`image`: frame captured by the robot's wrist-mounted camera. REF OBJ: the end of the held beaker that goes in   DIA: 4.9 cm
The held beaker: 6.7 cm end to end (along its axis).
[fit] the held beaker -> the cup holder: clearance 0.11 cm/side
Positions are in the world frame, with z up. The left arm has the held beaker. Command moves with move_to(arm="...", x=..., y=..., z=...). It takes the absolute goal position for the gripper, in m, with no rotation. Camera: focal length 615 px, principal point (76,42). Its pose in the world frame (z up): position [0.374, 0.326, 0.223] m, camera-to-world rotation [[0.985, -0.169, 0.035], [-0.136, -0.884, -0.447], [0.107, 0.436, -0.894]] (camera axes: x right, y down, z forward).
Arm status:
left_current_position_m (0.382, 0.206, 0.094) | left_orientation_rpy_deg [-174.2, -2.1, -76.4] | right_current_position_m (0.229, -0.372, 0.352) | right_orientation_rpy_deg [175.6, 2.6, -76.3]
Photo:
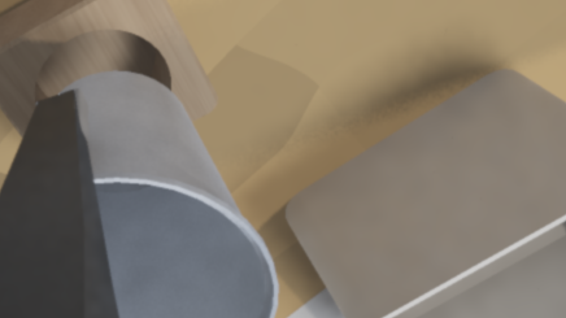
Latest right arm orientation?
[175.6, 2.6, -76.3]

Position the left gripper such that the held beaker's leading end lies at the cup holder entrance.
move_to(arm="left", x=0.382, y=0.207, z=0.067)

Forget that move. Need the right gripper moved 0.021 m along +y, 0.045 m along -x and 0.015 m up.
move_to(arm="right", x=0.184, y=-0.351, z=0.367)
